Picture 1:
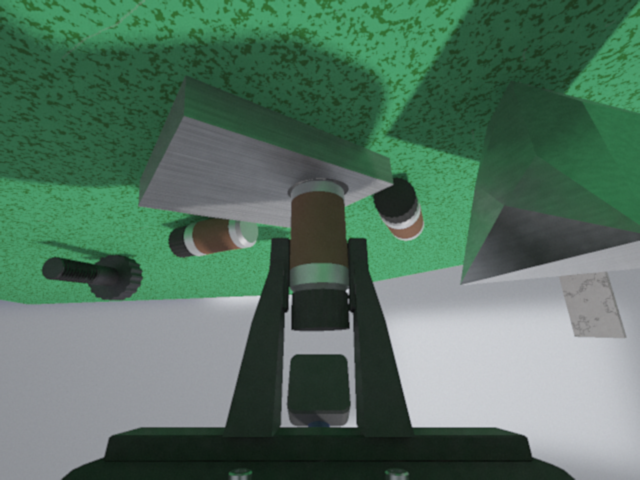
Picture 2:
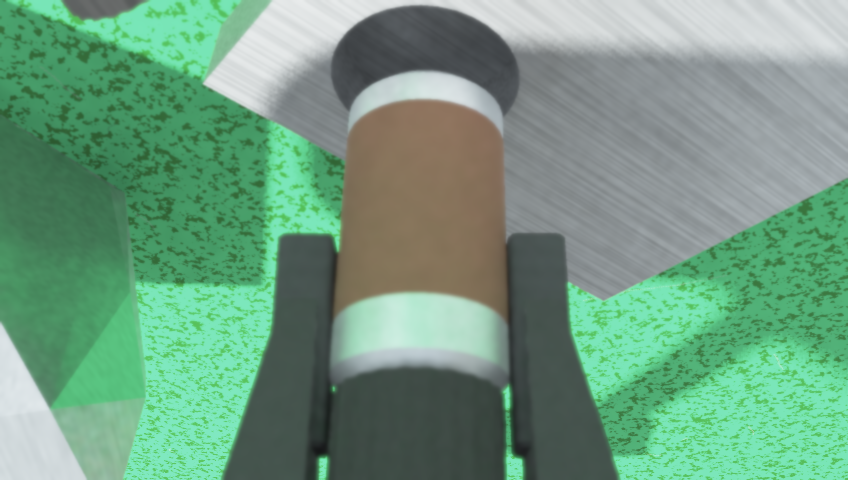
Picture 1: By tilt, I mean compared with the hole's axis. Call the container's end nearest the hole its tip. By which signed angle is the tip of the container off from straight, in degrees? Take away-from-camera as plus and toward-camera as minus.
+7°

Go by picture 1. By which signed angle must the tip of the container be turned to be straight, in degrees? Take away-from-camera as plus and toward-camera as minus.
-7°

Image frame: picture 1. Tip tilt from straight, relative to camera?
7° away from the camera.

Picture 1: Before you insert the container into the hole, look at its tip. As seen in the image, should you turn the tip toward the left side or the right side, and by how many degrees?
The left side, 3 degrees

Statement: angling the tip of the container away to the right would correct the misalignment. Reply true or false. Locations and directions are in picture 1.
false

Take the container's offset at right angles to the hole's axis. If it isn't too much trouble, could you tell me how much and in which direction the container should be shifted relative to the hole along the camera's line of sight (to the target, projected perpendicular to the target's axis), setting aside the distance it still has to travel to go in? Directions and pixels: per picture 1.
4.6 mm away from the camera

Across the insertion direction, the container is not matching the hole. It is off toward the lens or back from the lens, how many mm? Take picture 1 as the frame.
Toward the lens, 4.6 mm.

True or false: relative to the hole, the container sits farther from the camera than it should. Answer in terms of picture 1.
False
